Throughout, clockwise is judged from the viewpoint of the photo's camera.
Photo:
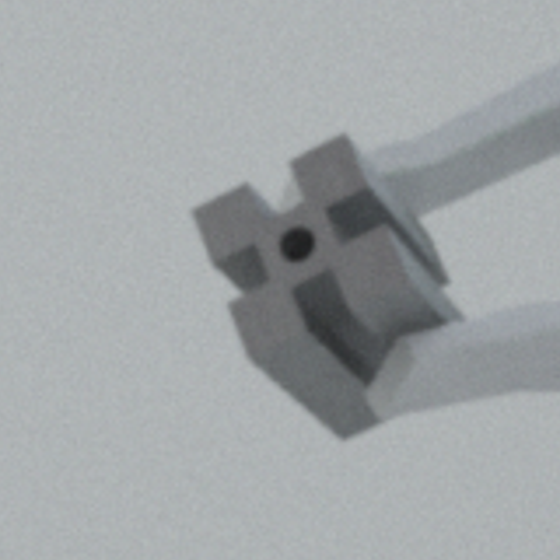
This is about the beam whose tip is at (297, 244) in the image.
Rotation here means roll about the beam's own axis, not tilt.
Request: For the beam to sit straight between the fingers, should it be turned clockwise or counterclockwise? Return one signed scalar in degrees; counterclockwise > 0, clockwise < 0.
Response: 9
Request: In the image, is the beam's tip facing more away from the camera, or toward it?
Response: toward
